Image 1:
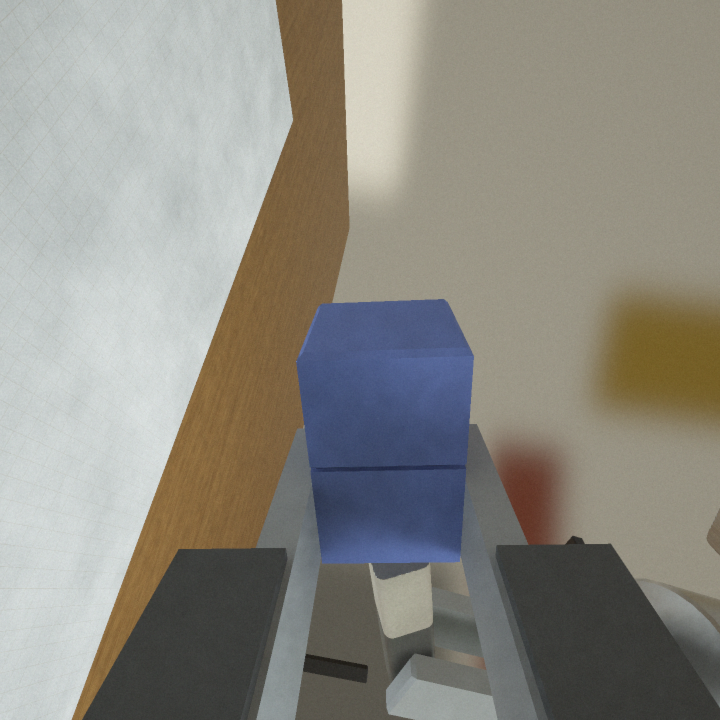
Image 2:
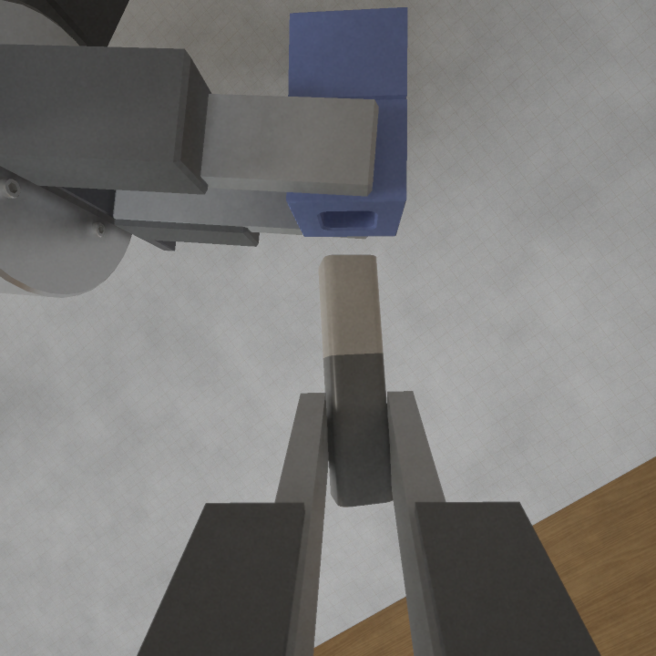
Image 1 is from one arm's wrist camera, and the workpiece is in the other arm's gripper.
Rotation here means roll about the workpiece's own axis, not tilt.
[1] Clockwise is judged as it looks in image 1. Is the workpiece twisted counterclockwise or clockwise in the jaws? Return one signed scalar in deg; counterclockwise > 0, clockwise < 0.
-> 14
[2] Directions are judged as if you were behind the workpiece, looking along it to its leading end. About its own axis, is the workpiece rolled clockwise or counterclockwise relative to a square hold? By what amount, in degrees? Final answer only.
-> Clockwise, 14°
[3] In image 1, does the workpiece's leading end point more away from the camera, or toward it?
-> Toward
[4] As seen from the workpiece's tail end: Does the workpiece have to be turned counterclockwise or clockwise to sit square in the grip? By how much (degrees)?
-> Counterclockwise, 14°
